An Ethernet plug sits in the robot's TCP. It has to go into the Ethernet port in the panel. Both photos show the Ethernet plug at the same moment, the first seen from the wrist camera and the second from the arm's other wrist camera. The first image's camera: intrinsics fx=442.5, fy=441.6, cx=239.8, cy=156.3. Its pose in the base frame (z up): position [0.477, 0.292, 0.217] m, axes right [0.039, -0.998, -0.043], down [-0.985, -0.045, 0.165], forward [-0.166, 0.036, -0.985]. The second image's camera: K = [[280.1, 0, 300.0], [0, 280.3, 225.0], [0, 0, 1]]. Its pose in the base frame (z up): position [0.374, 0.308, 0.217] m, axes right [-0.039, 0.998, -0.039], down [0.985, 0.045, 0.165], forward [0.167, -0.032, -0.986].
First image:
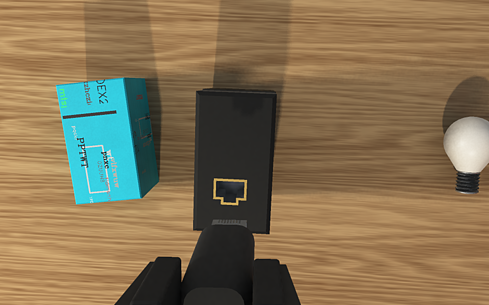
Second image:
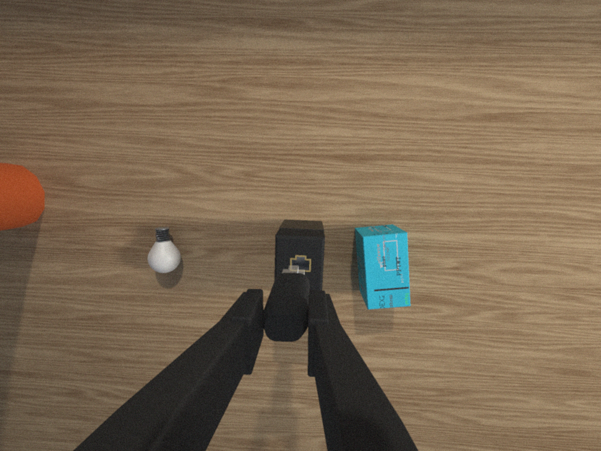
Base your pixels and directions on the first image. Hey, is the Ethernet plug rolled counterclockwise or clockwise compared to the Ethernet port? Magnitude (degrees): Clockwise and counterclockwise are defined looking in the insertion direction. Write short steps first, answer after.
Across its leading end, its midline runs from [213, 228] to [246, 229]
Matched to the Ethernet port, that would run from [213, 227] to [246, 229]
So it's rolled about 2° counterclockwise
=> Counterclockwise, 2°
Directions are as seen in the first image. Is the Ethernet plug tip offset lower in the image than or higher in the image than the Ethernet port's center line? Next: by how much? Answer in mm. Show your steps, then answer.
Leading end at [229, 228], Ethernet port at [230, 189]
Gap along the axis ≈ 35.2 mm
Pushed straight in, it lands at [235, 201]
Its miss has a component of 12.3 px down in the image
Scale that way ≈ 2.29 px/mm
Offset = 12.3 / 2.29 = 5.4 mm
=> Lower, 5.4 mm
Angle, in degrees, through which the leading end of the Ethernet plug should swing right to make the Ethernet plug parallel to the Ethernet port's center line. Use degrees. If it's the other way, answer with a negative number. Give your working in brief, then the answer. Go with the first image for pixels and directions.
Leading end at [229, 228]
50 mm back along its center line: [216, 297]
If it were straight, that would be at [215, 297]
The difference has a component of 0.4 px right
At about 4.23 px/mm, that's 0.4 / 4.23 = 0.1 mm
Its back end leans asin(0.1 / 50) = 0° that way
=> 0
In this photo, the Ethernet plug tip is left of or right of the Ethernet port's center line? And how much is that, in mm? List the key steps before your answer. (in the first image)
Leading end at [229, 228], Ethernet port at [230, 189]
Gap along the axis ≈ 35.2 mm
Pushed straight in, it lands at [235, 201]
Its miss has a component of 5.3 px right
Scale that way ≈ 2.35 px/mm
Offset = 5.3 / 2.35 = 2.3 mm
=> Right, 2.3 mm
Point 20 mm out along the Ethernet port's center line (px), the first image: [226, 202]
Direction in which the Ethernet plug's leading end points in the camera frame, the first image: [0.04, -0.16, 0.99]
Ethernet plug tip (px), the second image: [293, 275]
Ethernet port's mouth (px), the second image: [300, 265]
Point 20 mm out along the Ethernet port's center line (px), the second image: [299, 275]
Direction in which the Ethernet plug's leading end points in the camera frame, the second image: [0.04, -0.16, 0.99]
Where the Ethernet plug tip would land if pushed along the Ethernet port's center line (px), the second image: [297, 257]
